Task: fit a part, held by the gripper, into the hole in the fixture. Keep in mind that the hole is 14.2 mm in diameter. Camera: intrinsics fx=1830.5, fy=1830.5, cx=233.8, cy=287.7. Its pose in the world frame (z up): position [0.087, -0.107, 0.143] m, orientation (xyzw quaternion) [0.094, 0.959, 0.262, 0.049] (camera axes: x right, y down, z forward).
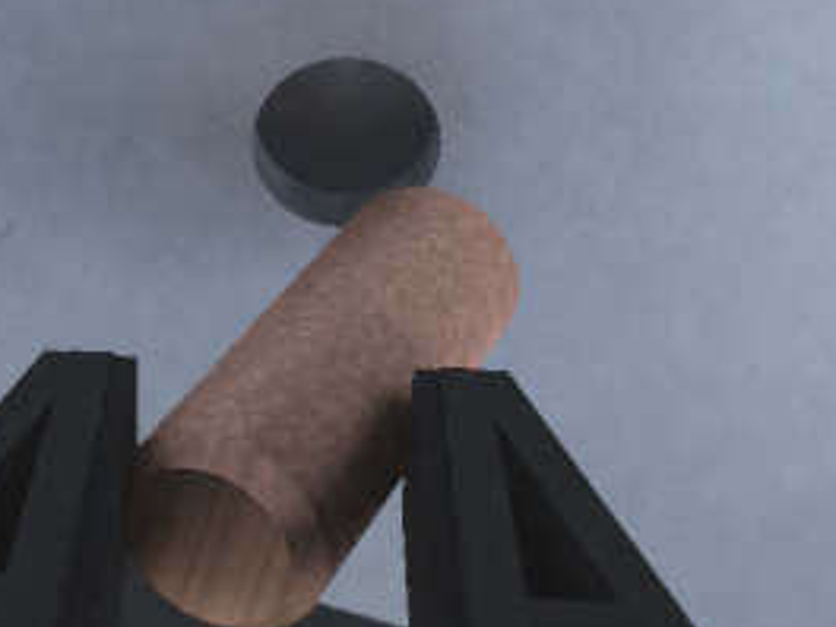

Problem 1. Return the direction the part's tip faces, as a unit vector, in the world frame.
[-0.38, 0.11, -0.92]
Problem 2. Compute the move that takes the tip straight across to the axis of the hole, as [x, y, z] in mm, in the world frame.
[5.4, -6.6, 0.0]
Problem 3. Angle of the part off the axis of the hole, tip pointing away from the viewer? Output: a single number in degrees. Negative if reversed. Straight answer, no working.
+4
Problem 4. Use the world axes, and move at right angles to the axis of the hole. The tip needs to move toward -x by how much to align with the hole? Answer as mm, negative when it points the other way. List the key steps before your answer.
Move to the right ≈ -6.1 mm, along [-0.99, 0.11, 0.00]
Move away from the viewer ≈ -6.0 mm, along [0.11, 0.99, 0.00]
x: -6.1 × -0.99 + -6.0 × 0.11 = 5.4 mm
Answer: -5.4
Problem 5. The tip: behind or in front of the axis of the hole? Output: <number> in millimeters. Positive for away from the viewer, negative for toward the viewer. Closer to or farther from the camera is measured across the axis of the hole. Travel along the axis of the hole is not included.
+6.0
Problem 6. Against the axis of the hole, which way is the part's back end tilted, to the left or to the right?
left
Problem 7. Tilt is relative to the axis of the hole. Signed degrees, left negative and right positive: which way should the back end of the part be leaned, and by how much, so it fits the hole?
+23°
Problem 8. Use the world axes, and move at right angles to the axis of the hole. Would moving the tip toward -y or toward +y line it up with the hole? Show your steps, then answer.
Move to the right ≈ -6.1 mm, along [-0.99, 0.11, 0.00]
Move away from the viewer ≈ -6.0 mm, along [0.11, 0.99, 0.00]
y: -6.1 × 0.11 + -6.0 × 0.99 = -6.6 mm
Answer: -y
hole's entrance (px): [346, 144]
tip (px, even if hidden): [436, 264]
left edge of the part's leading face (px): [368, 256]
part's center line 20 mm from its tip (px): [327, 398]
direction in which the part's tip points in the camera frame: [0.43, -0.44, 0.79]
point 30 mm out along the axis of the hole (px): [349, 364]
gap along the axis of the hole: 8.2 mm
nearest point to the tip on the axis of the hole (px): [346, 196]
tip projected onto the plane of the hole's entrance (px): [430, 210]
